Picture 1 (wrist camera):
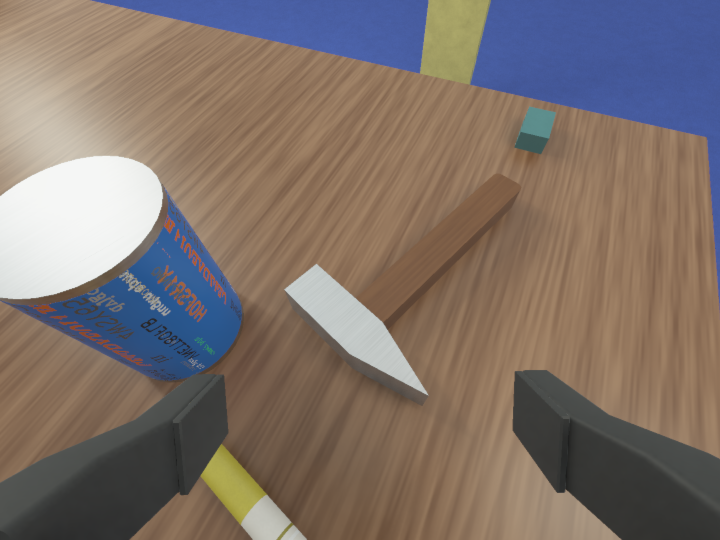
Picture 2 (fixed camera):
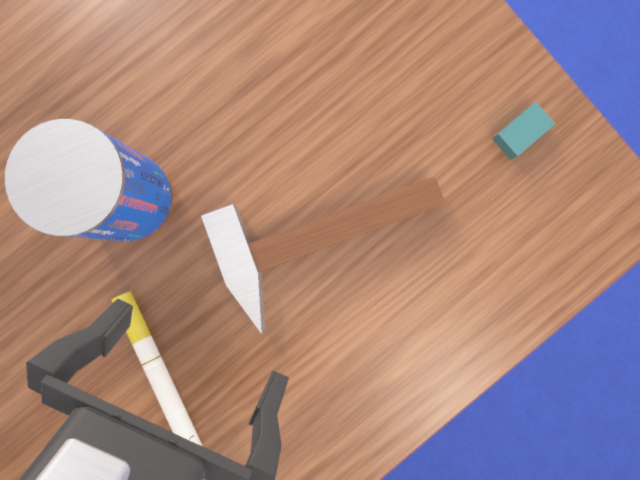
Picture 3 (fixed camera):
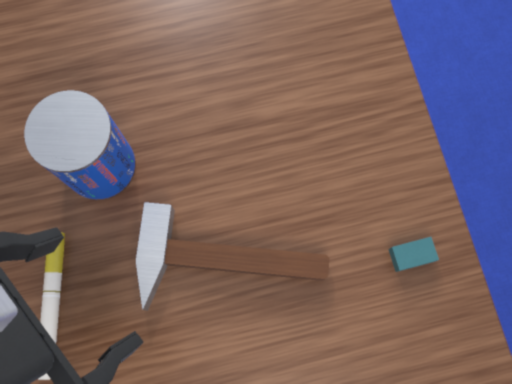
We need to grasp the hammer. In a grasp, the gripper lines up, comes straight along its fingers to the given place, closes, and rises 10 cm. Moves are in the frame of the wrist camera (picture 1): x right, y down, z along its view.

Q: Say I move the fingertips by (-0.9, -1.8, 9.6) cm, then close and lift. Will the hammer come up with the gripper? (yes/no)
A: no

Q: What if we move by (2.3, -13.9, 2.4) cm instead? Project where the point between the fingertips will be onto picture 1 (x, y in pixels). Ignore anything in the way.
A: (422, 52)

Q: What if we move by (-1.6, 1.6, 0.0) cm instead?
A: (323, 447)

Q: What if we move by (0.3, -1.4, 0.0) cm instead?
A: (376, 363)

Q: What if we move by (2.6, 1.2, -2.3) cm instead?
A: (462, 476)
